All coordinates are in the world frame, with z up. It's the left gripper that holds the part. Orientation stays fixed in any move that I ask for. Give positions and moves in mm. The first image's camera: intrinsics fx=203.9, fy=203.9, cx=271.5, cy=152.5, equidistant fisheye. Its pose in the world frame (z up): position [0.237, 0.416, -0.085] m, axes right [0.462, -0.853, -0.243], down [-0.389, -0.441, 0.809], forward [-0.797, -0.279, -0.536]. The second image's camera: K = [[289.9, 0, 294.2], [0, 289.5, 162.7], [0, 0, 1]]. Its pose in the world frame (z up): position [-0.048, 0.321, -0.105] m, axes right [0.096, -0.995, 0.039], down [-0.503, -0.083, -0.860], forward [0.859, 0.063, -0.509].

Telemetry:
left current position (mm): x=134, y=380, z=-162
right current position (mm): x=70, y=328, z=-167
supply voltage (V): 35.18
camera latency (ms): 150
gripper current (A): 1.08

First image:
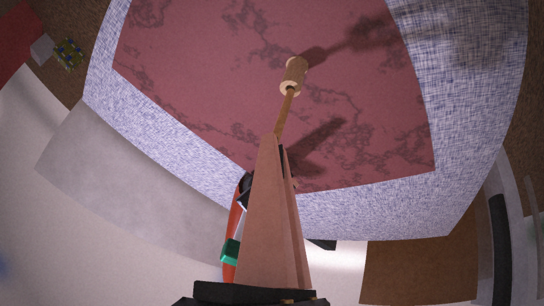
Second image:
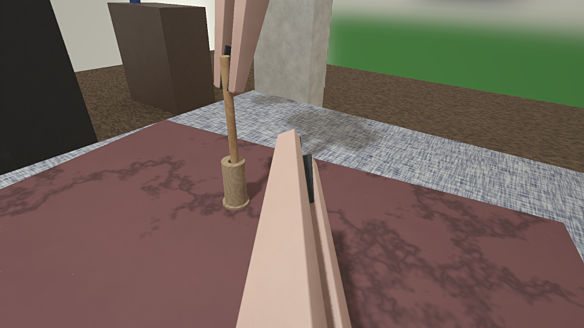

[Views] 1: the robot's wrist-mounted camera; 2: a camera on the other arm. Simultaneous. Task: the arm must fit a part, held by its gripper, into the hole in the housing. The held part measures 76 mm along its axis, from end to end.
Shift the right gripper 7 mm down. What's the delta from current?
x=0, y=0, z=-7
